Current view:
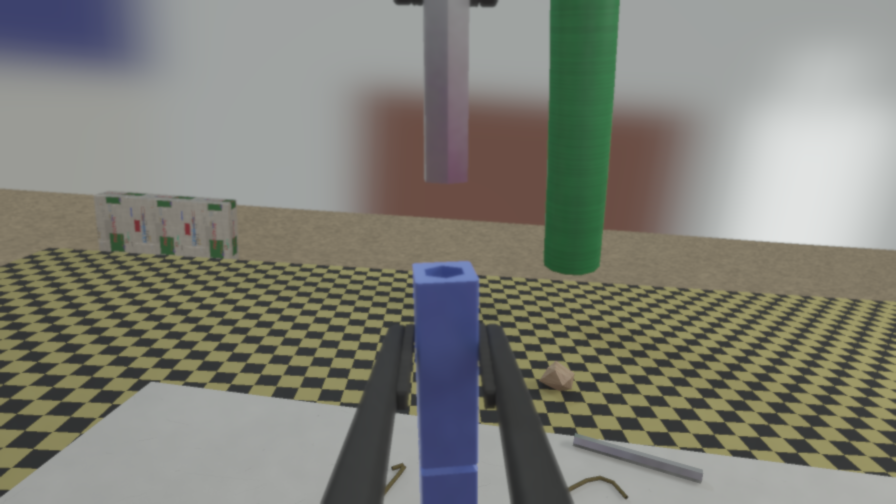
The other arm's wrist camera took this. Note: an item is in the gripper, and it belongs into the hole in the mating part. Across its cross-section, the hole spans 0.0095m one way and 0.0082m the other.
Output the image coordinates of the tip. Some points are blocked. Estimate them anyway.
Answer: [445, 180]
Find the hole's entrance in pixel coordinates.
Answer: [444, 271]
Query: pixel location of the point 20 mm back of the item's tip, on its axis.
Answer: [445, 72]
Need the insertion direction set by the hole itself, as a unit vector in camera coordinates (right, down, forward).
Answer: [0.01, 0.96, 0.27]
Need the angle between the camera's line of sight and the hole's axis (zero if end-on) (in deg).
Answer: 73°
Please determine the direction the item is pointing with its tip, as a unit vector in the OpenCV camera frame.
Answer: [0.00, 0.96, 0.26]
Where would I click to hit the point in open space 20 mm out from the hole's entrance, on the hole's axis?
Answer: [442, 177]
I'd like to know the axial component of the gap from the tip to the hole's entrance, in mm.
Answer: 20.0 mm
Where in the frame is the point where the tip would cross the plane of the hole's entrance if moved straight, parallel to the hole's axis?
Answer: [447, 278]
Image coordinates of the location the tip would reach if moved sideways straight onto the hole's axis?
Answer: [442, 177]
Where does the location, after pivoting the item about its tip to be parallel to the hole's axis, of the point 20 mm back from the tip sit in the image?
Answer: [444, 72]
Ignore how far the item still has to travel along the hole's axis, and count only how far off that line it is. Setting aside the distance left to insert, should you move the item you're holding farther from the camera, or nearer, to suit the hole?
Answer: Farther
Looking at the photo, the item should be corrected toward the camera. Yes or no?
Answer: No
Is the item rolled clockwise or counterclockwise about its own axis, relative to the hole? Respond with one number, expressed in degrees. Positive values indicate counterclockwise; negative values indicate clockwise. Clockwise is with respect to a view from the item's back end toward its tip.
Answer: -1
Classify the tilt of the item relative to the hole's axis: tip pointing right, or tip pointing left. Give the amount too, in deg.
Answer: left, 1°
